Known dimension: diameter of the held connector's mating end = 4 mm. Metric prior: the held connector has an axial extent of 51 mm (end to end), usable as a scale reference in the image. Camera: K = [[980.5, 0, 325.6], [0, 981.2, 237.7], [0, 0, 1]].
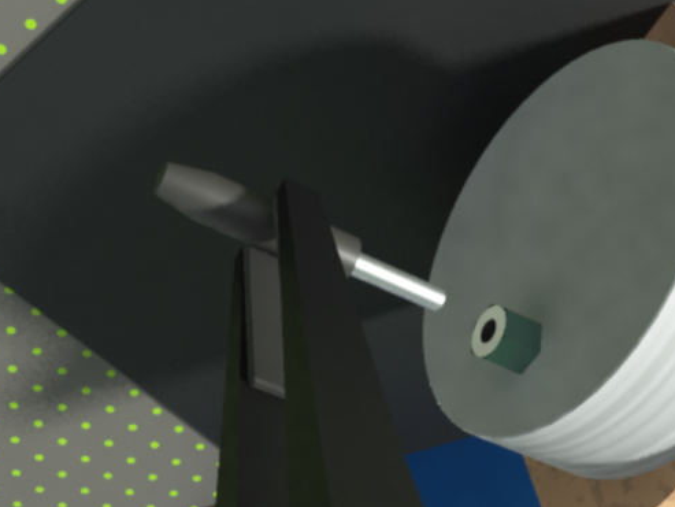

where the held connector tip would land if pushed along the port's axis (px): [501, 328]
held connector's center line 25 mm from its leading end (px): [310, 243]
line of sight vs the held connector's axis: 63°
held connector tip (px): [440, 301]
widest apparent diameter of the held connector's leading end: 17 px
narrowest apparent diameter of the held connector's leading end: 8 px
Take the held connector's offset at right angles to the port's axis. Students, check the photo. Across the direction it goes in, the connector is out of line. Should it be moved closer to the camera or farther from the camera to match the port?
Farther
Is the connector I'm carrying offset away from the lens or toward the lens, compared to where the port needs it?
It's offset toward the lens.
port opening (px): [488, 331]
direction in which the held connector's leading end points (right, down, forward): [0.86, 0.38, 0.34]
